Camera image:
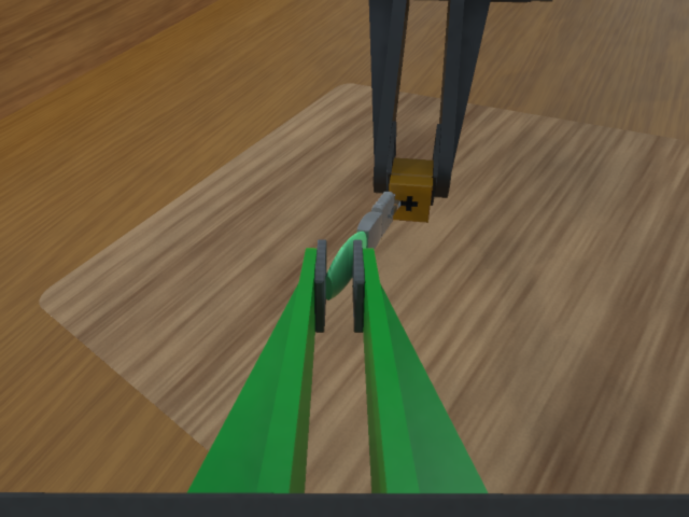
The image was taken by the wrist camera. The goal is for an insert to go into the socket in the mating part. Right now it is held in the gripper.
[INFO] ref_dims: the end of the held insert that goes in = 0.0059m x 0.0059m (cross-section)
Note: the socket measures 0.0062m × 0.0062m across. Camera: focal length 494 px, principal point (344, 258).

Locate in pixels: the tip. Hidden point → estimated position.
(392, 201)
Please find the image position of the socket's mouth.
(409, 203)
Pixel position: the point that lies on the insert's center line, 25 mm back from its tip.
(370, 231)
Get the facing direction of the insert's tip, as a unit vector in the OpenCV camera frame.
[0.36, -0.47, 0.81]
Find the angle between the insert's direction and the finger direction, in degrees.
21
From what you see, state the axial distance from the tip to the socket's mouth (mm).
2.5
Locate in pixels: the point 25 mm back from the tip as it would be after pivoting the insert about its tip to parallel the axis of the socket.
(386, 239)
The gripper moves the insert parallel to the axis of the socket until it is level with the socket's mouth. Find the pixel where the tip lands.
(393, 198)
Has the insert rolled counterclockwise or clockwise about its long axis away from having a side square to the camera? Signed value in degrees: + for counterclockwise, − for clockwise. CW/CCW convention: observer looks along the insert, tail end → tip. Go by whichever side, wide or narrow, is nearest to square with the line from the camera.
30
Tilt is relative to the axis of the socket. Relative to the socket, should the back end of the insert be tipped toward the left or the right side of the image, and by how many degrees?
Toward the right side, 12 degrees
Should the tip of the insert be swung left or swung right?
It should be swung left.
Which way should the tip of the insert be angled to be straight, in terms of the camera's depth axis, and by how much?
Toward the camera, 4°
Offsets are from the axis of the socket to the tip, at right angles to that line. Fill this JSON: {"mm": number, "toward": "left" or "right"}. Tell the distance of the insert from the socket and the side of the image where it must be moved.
{"mm": 6.0, "toward": "right"}
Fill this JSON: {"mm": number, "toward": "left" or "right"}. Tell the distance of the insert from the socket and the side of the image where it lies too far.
{"mm": 6.0, "toward": "left"}
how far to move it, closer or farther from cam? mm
farther, 1.4 mm
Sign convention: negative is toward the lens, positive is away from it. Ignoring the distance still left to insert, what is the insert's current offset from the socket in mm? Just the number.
-1.4
